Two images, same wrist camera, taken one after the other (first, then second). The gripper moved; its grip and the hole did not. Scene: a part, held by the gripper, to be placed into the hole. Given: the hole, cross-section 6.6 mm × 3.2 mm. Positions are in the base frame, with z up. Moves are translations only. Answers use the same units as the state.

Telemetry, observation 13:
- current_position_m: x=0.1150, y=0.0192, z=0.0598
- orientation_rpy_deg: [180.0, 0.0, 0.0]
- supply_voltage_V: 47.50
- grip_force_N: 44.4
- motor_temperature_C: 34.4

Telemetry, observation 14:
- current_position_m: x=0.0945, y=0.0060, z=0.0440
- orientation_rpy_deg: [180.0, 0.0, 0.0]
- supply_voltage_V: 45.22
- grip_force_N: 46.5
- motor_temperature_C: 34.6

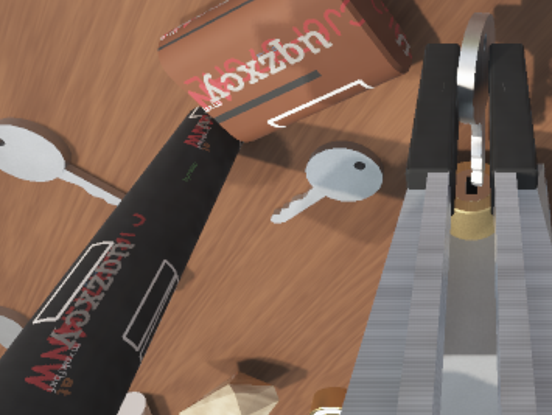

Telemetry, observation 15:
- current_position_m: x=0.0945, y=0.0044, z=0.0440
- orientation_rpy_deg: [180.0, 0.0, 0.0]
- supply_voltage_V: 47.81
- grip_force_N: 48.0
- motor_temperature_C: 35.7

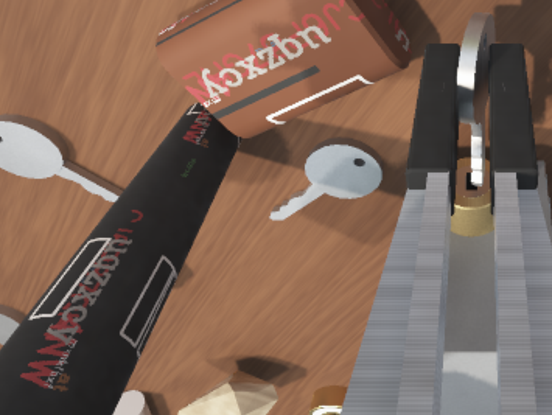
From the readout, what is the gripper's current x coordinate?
0.0945 m

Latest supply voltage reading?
47.81 V

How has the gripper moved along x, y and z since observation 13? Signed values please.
x=-0.0205, y=-0.0148, z=-0.0158
